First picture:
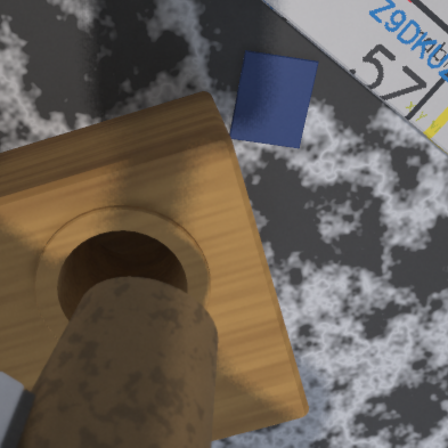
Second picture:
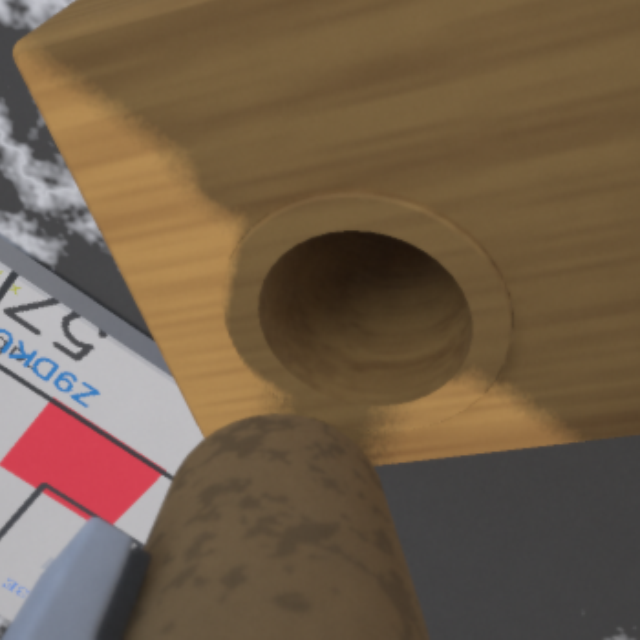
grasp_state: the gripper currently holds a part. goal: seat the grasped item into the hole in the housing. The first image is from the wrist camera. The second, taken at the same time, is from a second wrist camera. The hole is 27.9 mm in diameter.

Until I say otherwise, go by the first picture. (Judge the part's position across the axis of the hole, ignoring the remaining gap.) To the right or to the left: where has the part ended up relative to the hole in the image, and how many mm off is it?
To the right, 5 mm
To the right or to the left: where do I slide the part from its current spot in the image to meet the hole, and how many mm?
To the left, 5 mm
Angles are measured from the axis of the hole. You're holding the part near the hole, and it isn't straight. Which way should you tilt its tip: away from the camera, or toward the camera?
away
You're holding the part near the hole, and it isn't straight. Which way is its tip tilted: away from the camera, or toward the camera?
toward
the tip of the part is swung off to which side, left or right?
right
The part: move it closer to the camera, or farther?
Farther
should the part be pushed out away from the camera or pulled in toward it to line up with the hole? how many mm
pushed out away from the camera, 8 mm
